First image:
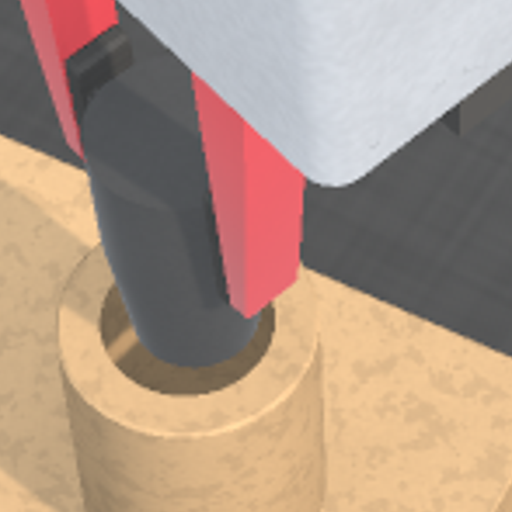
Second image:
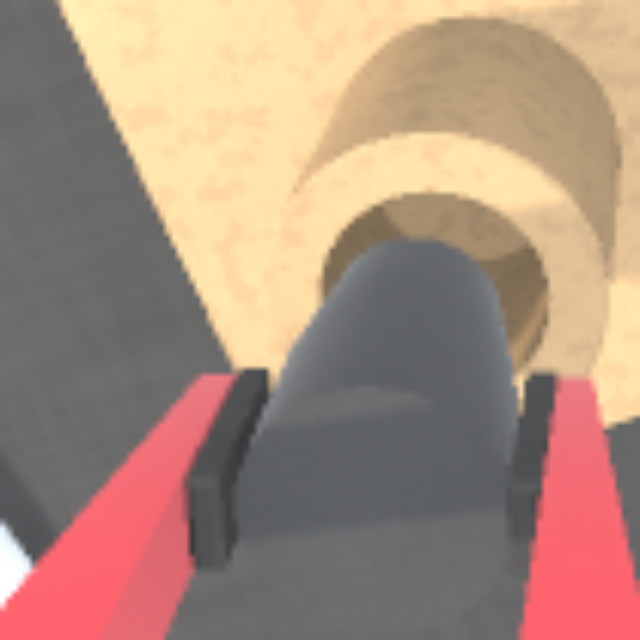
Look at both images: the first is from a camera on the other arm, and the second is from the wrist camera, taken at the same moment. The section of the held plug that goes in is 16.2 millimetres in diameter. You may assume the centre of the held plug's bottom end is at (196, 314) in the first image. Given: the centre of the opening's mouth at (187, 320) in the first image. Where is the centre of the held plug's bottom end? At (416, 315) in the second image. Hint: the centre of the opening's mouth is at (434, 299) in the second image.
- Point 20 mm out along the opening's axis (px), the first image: (176, 210)
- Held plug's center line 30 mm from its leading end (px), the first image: (177, 133)
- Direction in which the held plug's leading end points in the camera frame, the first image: [-0.03, 0.55, 0.83]
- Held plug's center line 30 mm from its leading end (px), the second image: (375, 511)
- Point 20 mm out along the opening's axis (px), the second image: (402, 414)
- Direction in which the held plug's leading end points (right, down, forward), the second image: [0.01, -0.46, 0.89]
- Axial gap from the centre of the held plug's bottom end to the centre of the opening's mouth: 2.2 mm
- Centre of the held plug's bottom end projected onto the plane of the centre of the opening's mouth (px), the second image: (420, 303)
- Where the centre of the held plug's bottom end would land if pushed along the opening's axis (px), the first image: (197, 325)
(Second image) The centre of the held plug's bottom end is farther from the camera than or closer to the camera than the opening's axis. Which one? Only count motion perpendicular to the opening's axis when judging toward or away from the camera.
Farther
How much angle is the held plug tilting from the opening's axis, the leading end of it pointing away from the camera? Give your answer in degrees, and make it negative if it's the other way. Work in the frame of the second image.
-1
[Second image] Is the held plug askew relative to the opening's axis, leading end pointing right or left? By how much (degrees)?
Left, 2°
